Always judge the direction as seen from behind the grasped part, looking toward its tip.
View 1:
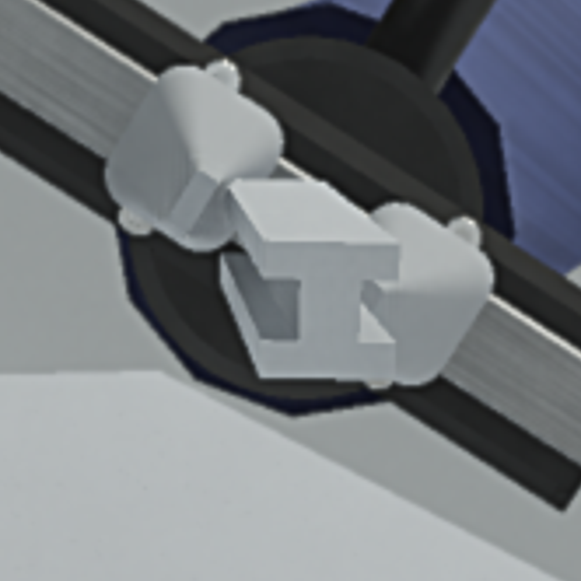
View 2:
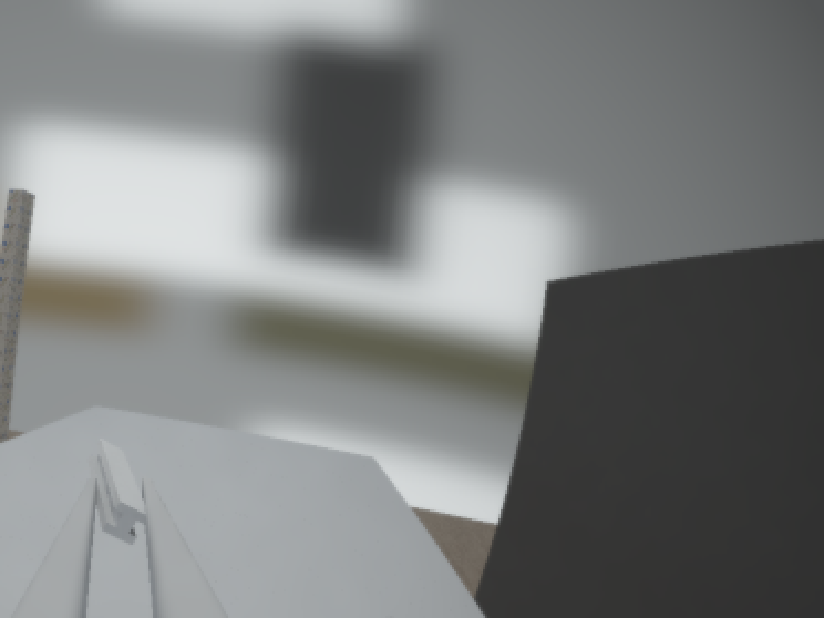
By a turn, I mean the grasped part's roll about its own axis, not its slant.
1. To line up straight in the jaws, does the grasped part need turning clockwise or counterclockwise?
counterclockwise
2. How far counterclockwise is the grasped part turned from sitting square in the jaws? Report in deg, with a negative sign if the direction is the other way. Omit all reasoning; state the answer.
-31
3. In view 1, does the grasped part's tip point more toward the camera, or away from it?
toward
